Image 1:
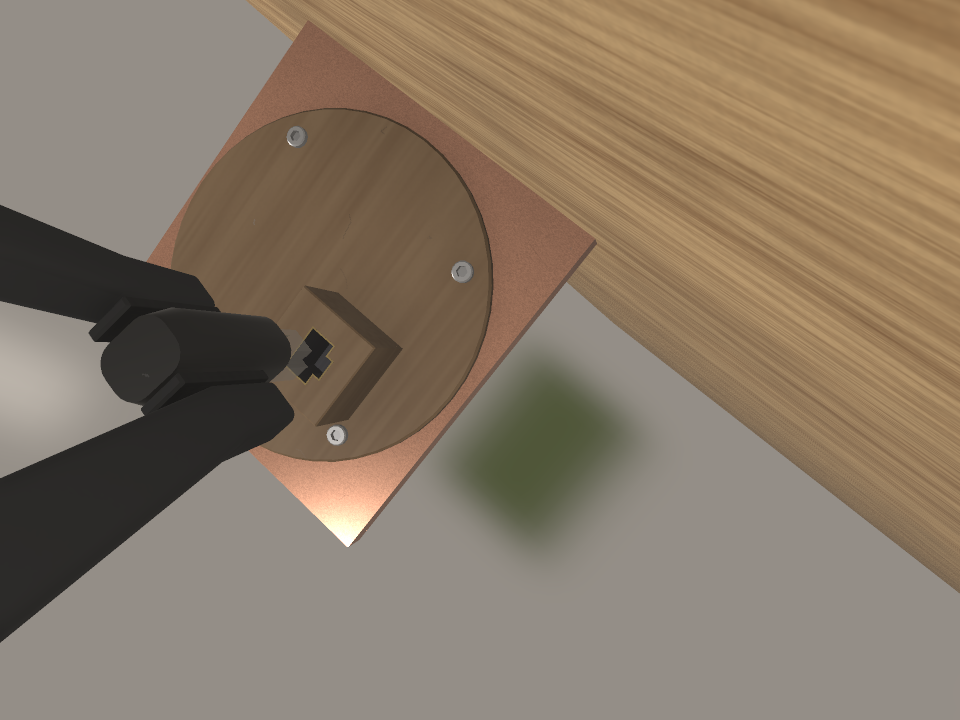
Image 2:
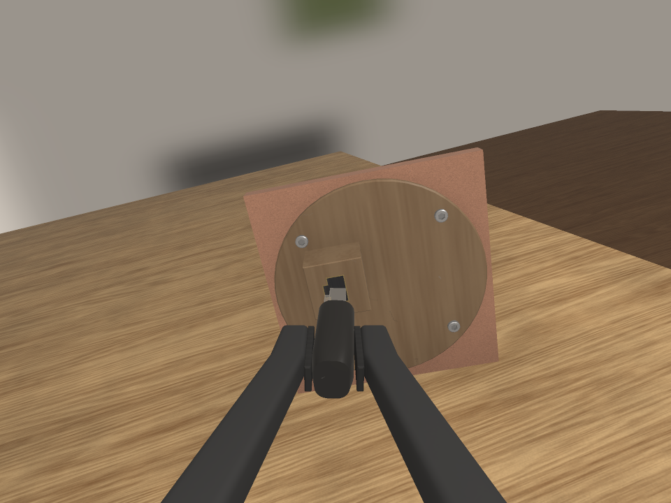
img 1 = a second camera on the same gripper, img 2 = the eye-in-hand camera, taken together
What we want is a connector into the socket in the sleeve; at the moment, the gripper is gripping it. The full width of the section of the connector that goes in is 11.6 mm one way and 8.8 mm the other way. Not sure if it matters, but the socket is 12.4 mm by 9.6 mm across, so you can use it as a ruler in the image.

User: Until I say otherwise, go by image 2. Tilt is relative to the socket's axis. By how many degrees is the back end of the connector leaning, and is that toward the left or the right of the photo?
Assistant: 3°, toward the left.

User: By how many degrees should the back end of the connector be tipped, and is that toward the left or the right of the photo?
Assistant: 3°, toward the right.

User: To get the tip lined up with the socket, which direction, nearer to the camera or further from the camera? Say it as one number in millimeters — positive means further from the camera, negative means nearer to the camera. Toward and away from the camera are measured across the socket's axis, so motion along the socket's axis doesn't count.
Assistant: 0.2

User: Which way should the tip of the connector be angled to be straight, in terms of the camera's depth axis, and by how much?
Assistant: Away from the camera, 2°

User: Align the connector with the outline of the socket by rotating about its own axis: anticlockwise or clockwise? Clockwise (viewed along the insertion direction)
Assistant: anticlockwise

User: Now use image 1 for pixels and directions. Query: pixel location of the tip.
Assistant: (287, 355)

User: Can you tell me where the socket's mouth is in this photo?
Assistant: (309, 355)

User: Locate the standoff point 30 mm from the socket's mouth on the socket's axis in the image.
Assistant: (238, 355)

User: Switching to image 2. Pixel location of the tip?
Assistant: (338, 300)

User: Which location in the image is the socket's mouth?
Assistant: (337, 289)

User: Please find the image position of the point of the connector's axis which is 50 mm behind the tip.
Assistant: (331, 379)

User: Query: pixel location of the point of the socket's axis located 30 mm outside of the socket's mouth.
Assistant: (338, 325)

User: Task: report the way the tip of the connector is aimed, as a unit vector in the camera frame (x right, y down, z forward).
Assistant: [0.05, -0.39, 0.92]

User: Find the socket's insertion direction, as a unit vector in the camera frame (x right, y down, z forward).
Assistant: [0.00, -0.36, 0.93]

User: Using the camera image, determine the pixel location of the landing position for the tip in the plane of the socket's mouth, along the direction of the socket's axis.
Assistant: (337, 289)

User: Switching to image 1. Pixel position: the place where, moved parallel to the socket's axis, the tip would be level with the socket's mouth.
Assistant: (308, 355)
